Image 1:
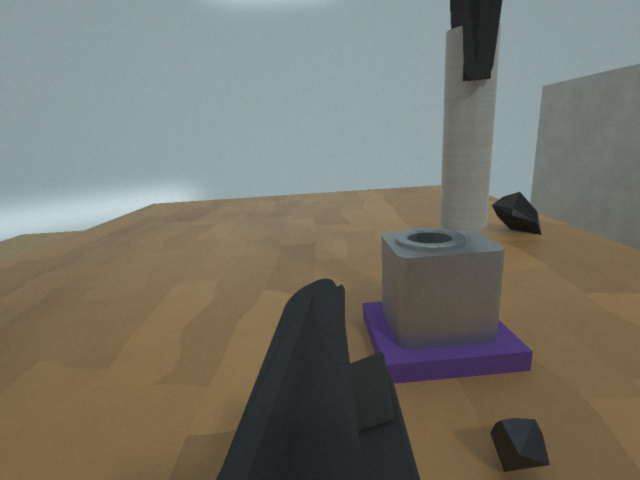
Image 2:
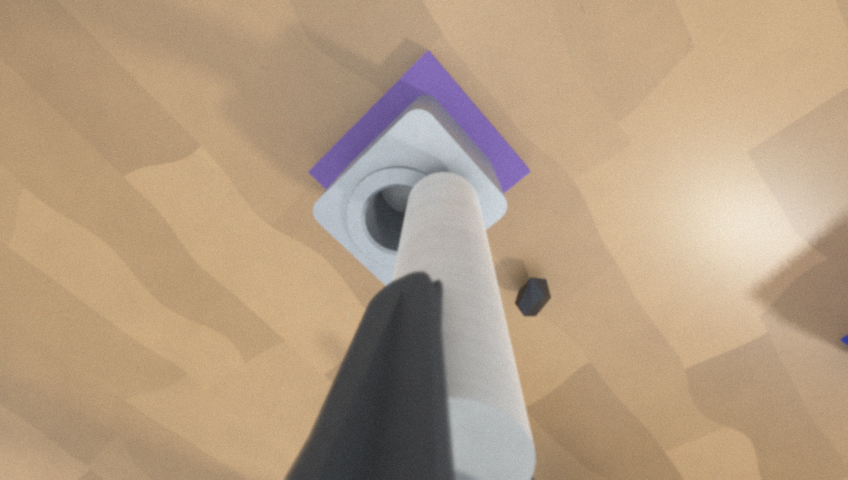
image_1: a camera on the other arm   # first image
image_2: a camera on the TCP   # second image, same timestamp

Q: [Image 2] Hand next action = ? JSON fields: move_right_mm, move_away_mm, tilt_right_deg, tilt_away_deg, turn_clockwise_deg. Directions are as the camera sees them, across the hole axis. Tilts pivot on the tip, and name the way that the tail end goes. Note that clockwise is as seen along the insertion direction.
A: {"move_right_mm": -17.3, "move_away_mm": 12.5, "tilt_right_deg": -1, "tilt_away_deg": -2, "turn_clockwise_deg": 0}
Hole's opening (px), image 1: (429, 236)
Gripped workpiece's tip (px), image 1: (462, 225)
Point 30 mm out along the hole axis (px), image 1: (430, 193)
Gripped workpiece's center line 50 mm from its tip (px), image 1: (466, 148)
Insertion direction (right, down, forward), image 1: [0.07, 0.96, 0.29]
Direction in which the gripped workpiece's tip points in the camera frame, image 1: [0.08, 0.94, 0.32]
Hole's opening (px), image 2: (398, 221)
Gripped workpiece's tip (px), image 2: (443, 206)
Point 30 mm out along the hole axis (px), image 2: (390, 250)
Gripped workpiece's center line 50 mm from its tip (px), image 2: (443, 266)
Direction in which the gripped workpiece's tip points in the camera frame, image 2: [0.04, -0.43, 0.90]
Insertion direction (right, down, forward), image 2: [0.05, -0.40, 0.92]
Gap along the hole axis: 7.9 mm
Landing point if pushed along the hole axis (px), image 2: (443, 200)
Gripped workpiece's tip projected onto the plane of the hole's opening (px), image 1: (462, 236)
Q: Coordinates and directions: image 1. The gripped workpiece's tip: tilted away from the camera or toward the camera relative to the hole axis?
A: Away
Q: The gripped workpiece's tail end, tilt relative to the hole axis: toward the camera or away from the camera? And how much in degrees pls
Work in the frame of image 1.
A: Toward, 2°
